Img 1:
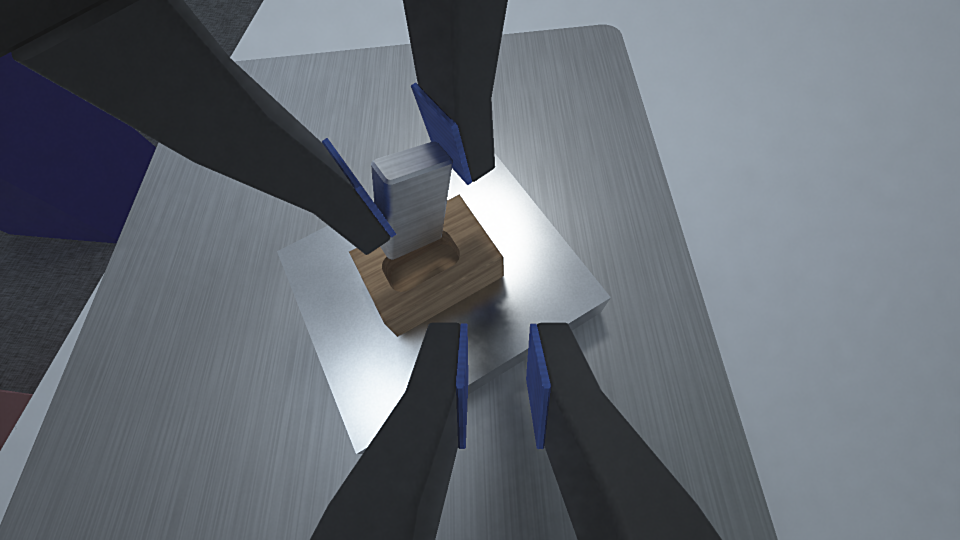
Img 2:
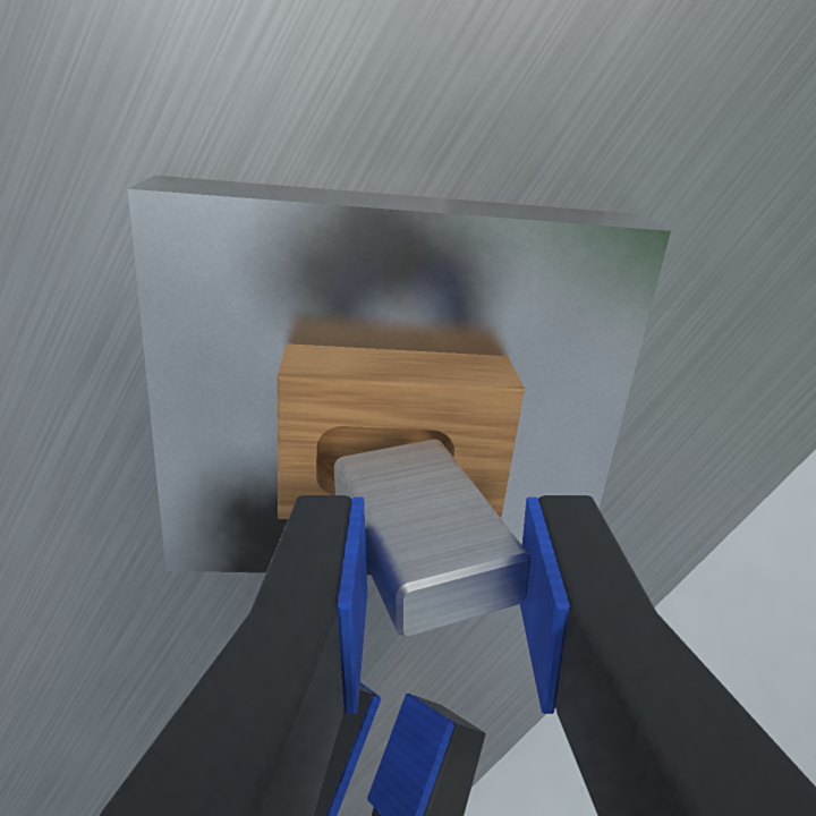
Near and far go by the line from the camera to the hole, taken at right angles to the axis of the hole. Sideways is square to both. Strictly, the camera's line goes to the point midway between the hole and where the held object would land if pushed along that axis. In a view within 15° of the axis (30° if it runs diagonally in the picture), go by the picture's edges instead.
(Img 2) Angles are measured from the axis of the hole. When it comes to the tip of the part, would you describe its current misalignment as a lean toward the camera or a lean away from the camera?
Toward
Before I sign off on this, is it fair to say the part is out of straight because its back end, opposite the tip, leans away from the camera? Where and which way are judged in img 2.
Yes
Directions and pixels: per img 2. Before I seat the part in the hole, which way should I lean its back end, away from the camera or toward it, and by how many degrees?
Toward the camera, by 2 degrees.
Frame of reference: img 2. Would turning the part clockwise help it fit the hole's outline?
Yes.
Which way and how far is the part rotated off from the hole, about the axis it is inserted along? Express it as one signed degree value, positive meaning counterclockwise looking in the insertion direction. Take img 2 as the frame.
+5°
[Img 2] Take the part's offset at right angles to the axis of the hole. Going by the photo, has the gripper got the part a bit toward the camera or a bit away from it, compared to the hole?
A bit toward the camera, 4 mm.
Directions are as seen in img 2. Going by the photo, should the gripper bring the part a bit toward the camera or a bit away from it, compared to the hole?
A bit away from the camera, 4 mm.
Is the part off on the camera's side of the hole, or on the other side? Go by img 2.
the camera's side
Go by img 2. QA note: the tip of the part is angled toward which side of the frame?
Left
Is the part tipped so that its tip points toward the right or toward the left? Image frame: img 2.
Its tip points toward the left.
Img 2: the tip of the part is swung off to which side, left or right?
left
